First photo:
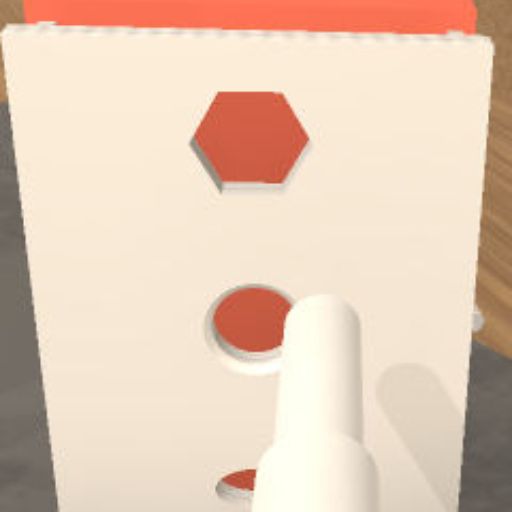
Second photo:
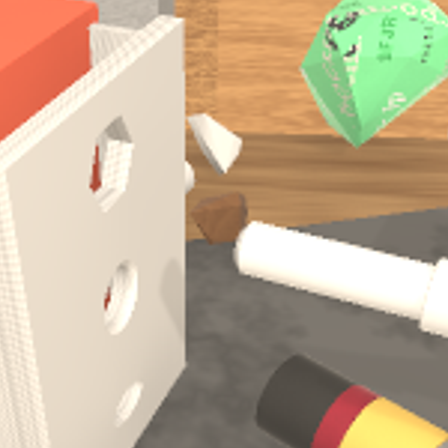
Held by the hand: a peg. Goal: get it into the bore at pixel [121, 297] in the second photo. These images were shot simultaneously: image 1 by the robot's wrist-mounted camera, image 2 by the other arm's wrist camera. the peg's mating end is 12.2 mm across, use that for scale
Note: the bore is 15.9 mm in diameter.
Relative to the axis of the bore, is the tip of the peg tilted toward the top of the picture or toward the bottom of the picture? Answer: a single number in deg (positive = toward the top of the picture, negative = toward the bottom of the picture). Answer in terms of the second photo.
1

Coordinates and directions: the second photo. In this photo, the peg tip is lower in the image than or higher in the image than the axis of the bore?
Higher

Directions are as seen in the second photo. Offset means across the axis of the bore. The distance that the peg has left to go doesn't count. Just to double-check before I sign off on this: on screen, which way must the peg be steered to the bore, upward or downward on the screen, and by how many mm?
Downward, 18.6 mm

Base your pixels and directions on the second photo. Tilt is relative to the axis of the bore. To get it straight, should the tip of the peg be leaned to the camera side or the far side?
Lean it 2° to the camera side.

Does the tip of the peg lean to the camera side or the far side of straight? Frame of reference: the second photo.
It leans to the far side, by 2°.
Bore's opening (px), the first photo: (255, 330)
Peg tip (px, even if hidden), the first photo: (322, 324)
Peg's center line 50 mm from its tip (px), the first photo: (317, 504)
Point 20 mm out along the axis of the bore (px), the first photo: (254, 384)
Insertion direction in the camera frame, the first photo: [-0.11, -0.51, 0.85]
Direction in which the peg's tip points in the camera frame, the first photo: [-0.06, -0.51, 0.86]
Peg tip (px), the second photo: (241, 245)
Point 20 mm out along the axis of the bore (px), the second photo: (196, 316)
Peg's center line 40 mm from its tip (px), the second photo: (408, 288)
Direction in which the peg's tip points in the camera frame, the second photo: [-0.91, -0.29, 0.29]
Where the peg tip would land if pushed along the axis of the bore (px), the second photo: (138, 222)
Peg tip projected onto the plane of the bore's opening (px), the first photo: (317, 256)

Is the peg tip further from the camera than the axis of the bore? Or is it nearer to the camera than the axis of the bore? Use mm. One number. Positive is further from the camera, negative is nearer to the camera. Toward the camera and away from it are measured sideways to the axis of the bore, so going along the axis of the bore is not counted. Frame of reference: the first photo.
-14.6

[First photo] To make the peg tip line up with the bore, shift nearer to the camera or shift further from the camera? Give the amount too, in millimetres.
Further, 14.6 mm

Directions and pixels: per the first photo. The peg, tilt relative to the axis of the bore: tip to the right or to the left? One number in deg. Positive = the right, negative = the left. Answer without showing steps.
3

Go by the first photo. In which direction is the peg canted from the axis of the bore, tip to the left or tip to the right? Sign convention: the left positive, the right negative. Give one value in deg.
-3
